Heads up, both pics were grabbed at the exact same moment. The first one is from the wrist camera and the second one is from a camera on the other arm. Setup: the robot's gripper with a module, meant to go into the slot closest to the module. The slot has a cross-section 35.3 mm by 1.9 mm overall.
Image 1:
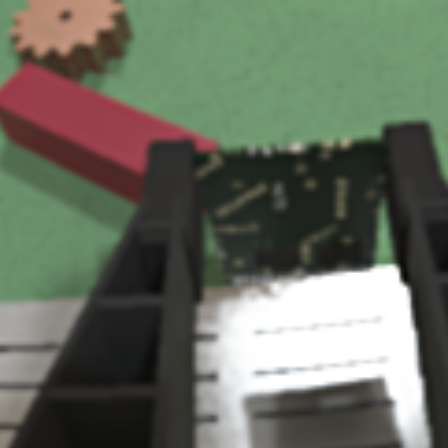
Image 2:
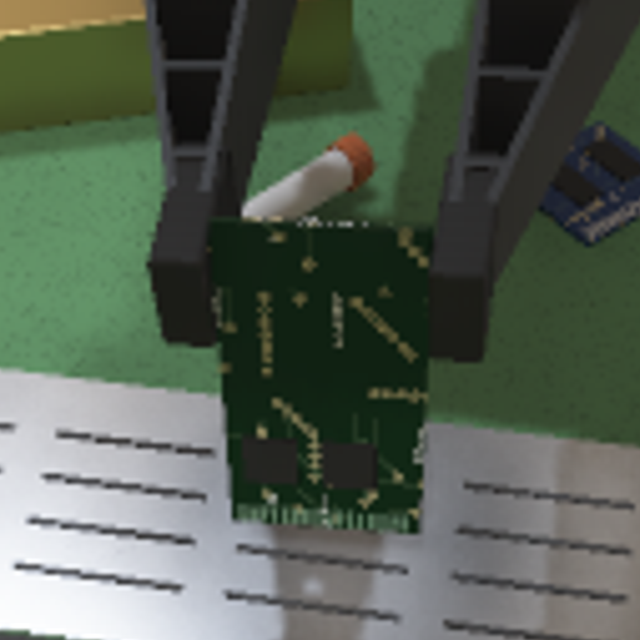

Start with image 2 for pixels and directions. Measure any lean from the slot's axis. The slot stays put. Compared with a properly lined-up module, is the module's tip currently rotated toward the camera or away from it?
The tip is rotated 10° toward the camera.

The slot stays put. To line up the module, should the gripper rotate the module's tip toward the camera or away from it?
Rotate the tip 10° away from the camera.

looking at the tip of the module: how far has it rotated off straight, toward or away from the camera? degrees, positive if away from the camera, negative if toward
-10°

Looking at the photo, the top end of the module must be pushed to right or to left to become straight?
right

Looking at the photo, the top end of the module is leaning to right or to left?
left

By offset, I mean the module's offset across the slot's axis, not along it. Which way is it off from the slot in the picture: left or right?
Right
